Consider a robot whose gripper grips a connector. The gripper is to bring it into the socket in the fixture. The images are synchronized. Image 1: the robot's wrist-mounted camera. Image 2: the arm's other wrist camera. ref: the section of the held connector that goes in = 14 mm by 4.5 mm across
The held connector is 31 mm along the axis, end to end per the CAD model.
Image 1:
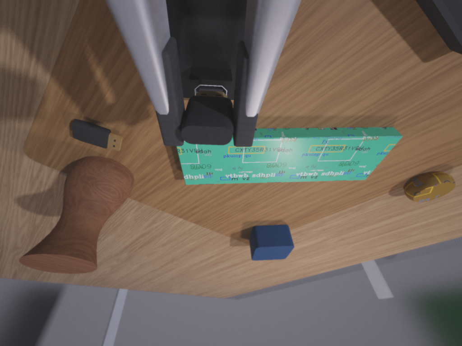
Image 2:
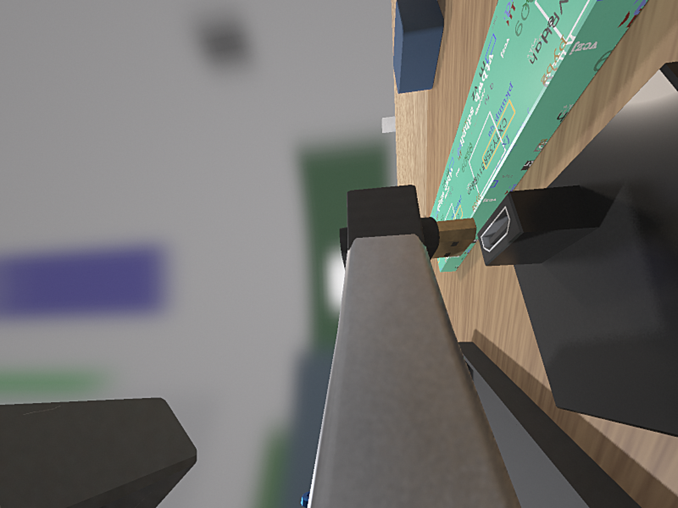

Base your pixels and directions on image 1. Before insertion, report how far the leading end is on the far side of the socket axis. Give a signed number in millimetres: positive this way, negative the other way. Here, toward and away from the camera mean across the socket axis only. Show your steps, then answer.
Image 1: leading end at (211, 95), socket at (211, 91)
Image 2: leading end at (465, 240), socket at (494, 232)
Let g be the gap along the axis, d the offset away from image 1's camera, and s the offset to the right in image 1
s ≈ 0.4 mm
In image 1 it looks 1.9 mm out along the axis: 0.43 g + 0.9 d = 1.9
In image 2 it looks 6.3 mm out along the axis: 0.91 g + 0.17 d + 0.38 s = 6.3
Solving: g = 7.0 mm, d = -1.2 mm
Answer: -1.2
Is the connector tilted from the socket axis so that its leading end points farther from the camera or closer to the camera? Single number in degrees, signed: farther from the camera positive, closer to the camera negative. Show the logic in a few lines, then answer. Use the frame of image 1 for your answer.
If it were straight, the connector would be seen about 26° from end-on
It's seen about 24° from end-on
Its rear end leans 26 - 24 = 2° closer to the camera, so its leading end points farther from the camera
Answer: 2
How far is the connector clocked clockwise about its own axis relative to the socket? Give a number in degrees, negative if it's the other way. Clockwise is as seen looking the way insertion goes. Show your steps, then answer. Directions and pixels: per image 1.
Across its leading end, its midline runs from (195, 95) to (227, 96)
Matched to the socket, that would run from (195, 94) to (227, 96)
So it's rolled about 1° counterclockwise
Answer: -1
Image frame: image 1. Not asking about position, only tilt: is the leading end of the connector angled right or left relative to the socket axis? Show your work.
Leading end at (211, 95)
30 mm back along its center line: (207, 133)
If it were straight, that would be at (210, 137)
The difference has a component of 3.8 px left
At about 2.96 px/mm, that's 3.8 / 2.96 = 1.3 mm
Its rear end leans asin(1.3 / 30) = 2° that way, so its leading end points right
Answer: Right
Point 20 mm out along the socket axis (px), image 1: (210, 114)
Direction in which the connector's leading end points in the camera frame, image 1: [-0.02, -0.71, 0.70]
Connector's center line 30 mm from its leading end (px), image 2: (347, 251)
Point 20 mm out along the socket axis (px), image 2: (412, 238)
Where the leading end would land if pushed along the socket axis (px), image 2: (495, 238)
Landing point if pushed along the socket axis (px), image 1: (211, 88)
